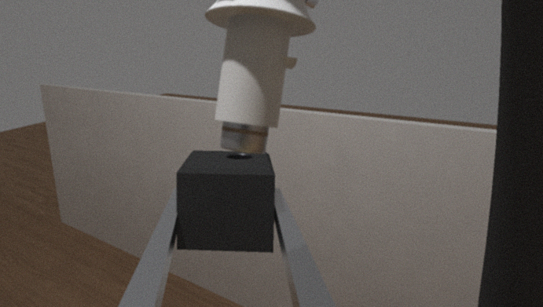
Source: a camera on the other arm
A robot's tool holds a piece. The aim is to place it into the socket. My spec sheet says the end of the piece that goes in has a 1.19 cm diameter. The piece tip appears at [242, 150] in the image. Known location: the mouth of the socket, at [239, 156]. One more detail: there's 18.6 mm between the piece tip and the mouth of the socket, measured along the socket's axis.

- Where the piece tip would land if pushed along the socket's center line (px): [241, 220]
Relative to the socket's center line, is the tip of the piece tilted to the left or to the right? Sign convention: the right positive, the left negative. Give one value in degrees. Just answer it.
-7
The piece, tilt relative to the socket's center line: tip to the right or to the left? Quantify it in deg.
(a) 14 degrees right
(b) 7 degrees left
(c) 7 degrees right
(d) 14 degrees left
b
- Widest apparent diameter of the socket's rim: 26 px
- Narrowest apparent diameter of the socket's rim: 6 px
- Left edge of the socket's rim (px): [226, 156]
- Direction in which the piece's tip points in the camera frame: [-0.13, 0.99, 0.00]
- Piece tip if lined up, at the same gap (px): [240, 116]
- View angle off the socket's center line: 78 degrees
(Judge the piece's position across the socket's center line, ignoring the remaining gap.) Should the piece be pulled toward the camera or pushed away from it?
pushed
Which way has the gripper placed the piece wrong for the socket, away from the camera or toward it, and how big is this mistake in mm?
Toward the camera, 77 mm.
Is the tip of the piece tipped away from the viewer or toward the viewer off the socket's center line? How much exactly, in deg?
Toward, 7 degrees
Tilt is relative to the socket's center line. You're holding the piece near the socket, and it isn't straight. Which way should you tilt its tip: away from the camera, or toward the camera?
away
